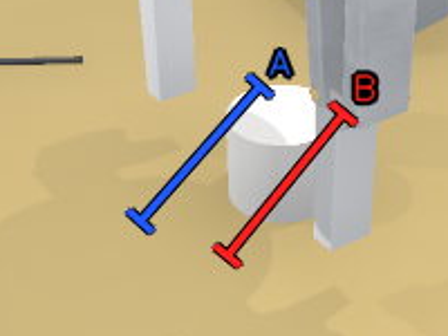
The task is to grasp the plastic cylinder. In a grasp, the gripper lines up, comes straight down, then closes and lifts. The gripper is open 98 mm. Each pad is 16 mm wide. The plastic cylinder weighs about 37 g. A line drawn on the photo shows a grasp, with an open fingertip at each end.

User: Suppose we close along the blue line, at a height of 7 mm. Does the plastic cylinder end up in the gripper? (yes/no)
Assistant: no
